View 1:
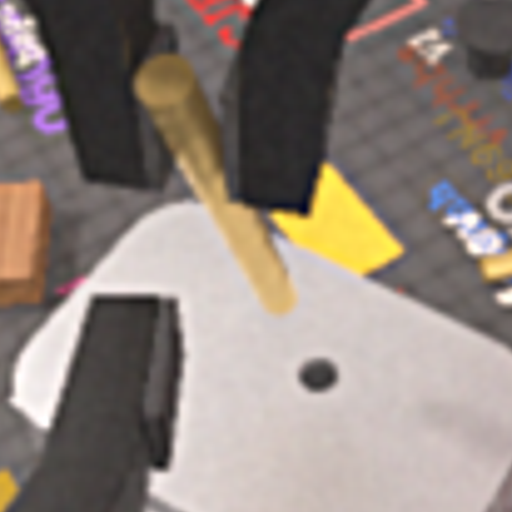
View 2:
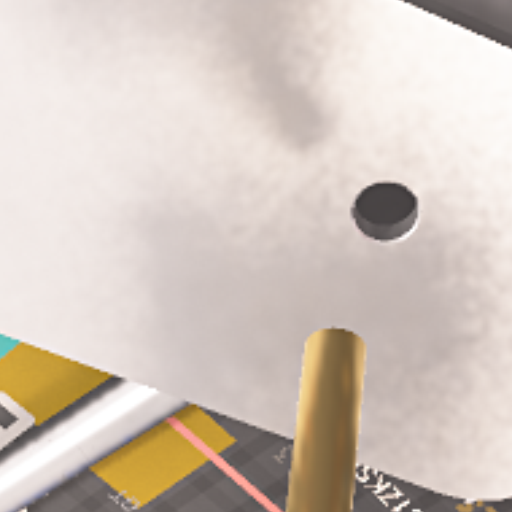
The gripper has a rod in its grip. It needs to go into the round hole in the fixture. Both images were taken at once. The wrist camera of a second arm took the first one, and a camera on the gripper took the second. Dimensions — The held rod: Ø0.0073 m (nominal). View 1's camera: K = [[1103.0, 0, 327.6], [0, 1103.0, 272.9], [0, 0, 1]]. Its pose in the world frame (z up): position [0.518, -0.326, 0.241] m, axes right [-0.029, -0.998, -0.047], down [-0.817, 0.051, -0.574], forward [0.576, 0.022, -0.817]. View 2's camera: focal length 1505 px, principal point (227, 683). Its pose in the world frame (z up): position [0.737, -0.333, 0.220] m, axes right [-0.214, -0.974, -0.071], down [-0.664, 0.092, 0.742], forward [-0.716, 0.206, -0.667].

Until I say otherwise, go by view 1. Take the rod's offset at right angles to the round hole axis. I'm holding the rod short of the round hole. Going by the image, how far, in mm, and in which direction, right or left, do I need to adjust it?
5.9 mm, right
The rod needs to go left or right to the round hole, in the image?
Right
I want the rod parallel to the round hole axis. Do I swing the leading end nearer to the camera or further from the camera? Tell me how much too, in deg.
13° nearer
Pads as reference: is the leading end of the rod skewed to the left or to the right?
Right
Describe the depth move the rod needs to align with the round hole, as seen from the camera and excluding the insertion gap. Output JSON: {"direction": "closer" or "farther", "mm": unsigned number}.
{"direction": "closer", "mm": 0.8}
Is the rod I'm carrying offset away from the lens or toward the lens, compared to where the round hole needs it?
It's offset away from the lens.
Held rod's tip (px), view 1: (278, 297)
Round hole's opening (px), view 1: (318, 373)
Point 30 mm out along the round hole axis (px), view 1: (310, 292)
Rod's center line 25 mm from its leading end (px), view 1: (252, 246)
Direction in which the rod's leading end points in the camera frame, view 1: [0.14, 0.36, 0.92]
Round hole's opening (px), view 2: (385, 213)
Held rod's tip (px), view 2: (335, 348)
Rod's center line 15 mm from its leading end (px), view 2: (325, 451)
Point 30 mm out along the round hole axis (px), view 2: (385, 350)
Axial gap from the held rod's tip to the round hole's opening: 28.7 mm
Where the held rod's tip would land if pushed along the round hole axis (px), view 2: (340, 219)
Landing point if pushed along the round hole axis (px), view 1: (290, 374)
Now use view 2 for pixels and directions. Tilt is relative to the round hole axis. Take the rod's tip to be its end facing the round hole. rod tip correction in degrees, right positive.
-3
